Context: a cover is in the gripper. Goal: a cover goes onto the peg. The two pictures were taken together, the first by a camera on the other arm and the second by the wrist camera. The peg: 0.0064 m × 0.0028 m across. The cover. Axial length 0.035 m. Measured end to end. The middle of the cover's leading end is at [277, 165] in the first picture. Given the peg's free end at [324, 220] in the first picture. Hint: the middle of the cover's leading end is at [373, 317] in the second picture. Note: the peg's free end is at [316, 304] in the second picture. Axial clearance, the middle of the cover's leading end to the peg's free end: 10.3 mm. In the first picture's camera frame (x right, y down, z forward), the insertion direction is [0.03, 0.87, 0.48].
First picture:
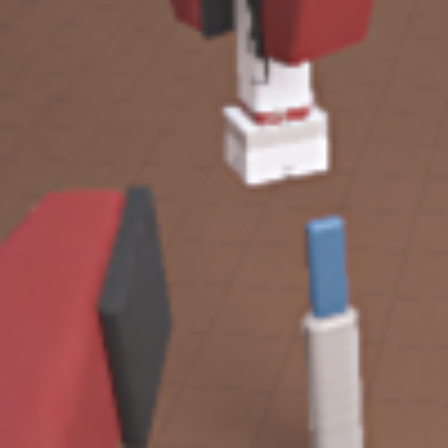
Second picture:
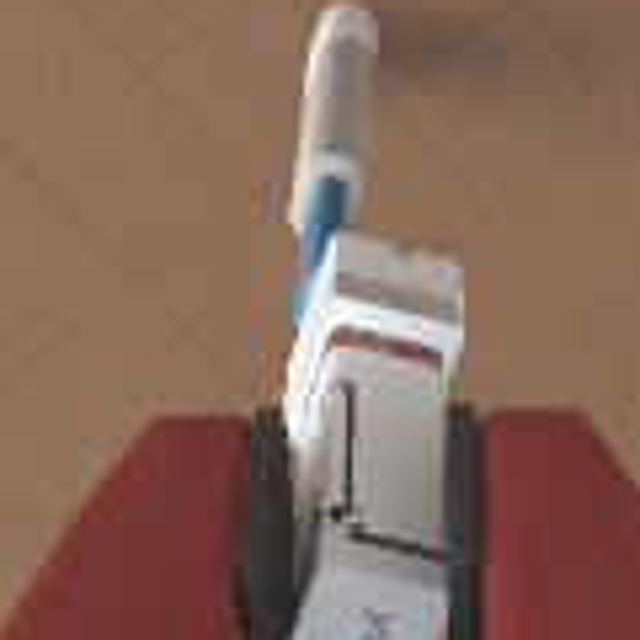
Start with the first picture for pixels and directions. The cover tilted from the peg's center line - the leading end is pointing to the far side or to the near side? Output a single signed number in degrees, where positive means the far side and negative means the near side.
-2.4
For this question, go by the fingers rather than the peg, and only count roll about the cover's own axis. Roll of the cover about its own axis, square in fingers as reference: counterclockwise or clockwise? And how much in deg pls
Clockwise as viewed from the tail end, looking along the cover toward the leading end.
clockwise, 19.0 deg
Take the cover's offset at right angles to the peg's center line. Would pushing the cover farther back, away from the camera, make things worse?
Yes
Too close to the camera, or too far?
Too far.
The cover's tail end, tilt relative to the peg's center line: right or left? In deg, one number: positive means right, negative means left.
1.8
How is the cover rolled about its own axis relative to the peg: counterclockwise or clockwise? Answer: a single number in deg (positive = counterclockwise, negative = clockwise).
2.4
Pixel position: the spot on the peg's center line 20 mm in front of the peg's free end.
[317, 110]
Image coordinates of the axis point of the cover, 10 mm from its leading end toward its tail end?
[275, 108]
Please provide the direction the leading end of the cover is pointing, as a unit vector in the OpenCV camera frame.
[0.00, 0.90, 0.45]
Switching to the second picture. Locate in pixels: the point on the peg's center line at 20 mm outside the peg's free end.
[303, 439]
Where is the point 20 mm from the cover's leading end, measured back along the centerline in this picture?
[370, 479]
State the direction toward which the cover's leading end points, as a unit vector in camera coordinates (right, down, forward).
[-0.01, -0.62, 0.79]
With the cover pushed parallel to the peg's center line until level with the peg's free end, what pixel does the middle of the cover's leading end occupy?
[376, 253]
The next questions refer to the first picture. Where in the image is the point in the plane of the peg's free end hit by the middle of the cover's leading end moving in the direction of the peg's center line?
[281, 220]
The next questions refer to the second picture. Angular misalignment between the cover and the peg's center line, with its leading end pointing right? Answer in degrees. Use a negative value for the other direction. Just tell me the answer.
-1.1
